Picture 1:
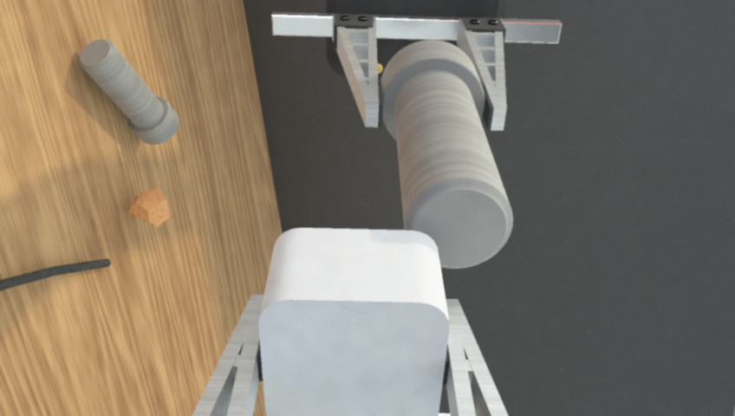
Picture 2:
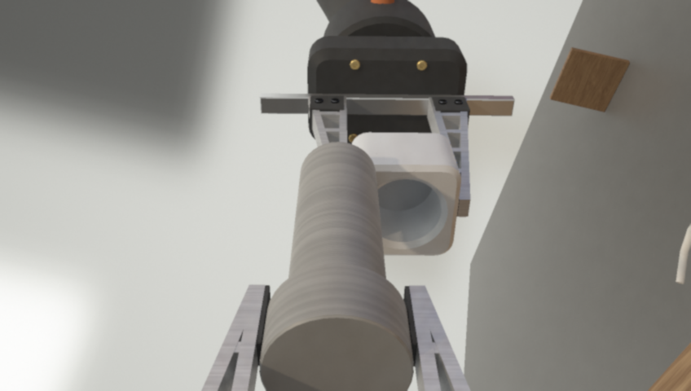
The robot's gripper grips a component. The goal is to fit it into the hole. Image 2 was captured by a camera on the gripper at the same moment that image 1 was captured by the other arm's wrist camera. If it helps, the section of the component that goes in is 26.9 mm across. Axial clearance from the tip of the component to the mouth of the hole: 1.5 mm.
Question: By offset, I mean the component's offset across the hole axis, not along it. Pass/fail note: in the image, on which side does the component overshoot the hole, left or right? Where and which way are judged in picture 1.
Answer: Right
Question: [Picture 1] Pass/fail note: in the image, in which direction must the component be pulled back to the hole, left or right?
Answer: Left
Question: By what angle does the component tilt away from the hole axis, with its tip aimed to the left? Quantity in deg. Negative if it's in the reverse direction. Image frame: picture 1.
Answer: 0
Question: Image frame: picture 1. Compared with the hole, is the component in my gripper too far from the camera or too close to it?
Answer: It's too close to the camera.
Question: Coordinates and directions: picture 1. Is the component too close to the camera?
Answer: Yes.
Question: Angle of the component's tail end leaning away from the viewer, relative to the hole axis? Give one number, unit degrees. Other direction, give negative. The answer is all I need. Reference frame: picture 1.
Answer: 0
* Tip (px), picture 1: (459, 229)
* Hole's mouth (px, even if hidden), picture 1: (355, 290)
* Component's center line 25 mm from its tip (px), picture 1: (448, 179)
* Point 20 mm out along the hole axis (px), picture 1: (356, 245)
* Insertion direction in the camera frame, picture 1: [0.00, 0.53, -0.85]
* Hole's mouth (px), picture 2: (404, 214)
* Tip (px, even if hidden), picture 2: (338, 173)
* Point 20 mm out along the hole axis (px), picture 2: (409, 246)
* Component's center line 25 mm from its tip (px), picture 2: (337, 211)
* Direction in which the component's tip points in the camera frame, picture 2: [-0.01, -0.52, 0.85]
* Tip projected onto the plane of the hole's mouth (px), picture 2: (338, 170)
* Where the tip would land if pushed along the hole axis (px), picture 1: (460, 233)
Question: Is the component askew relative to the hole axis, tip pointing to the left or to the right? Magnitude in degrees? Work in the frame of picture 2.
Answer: 0 degrees
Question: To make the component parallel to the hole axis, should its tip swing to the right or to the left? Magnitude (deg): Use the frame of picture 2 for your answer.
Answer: 0 degrees
